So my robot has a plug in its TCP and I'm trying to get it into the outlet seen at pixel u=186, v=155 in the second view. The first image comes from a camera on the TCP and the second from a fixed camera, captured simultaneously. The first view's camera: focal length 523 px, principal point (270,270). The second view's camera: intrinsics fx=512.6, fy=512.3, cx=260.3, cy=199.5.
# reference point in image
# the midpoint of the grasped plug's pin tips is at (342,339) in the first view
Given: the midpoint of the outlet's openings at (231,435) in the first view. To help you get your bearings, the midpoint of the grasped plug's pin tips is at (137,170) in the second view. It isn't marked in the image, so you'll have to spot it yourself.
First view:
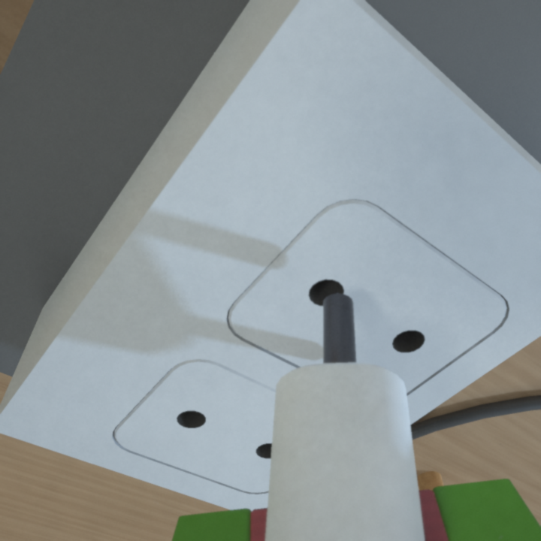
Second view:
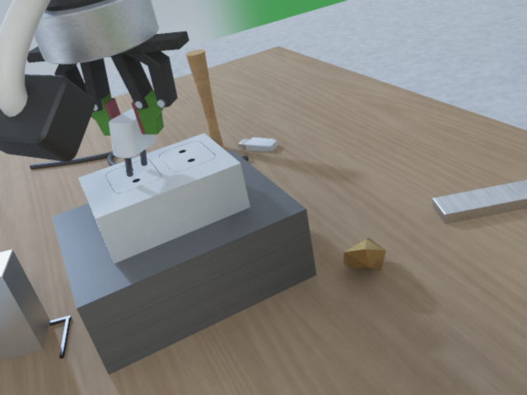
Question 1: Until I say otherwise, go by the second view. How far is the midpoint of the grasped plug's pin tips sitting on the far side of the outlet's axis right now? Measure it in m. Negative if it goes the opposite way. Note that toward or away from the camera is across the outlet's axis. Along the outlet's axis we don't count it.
-0.0099

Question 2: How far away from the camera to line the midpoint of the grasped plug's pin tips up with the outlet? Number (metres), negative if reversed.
0.0099

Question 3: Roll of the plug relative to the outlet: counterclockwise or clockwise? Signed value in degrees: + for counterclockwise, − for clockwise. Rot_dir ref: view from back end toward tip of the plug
-43

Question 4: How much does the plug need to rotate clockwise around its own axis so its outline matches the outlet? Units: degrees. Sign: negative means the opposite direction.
-43

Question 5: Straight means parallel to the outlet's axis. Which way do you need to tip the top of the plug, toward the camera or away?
toward

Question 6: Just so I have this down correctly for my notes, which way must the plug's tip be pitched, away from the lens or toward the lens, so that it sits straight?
Away

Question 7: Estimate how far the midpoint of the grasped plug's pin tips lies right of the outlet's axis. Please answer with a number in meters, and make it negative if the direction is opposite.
-0.0347

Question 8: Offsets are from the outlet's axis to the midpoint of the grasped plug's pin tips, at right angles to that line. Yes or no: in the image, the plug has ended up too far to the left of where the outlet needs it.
Yes

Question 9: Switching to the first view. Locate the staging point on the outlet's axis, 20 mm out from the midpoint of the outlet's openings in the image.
(230,537)

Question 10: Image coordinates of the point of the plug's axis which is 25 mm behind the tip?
(346,500)

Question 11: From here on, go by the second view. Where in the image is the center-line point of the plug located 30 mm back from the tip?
(132,127)

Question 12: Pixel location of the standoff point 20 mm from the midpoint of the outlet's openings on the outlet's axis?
(179,129)

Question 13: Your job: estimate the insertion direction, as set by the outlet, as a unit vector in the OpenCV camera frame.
[0.17, 0.84, 0.51]

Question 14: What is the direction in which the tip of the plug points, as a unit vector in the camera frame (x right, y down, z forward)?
[0.01, 0.90, 0.45]

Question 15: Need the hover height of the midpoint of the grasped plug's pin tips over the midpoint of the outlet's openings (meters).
0.0041 m

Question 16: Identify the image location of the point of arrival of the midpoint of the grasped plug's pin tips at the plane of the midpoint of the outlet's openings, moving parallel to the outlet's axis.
(139,175)

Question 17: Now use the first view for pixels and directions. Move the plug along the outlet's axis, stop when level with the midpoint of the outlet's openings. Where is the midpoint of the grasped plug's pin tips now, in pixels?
(338,321)

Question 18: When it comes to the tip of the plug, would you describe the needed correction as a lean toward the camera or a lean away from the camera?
Away

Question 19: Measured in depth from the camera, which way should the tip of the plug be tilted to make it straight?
Away from the camera
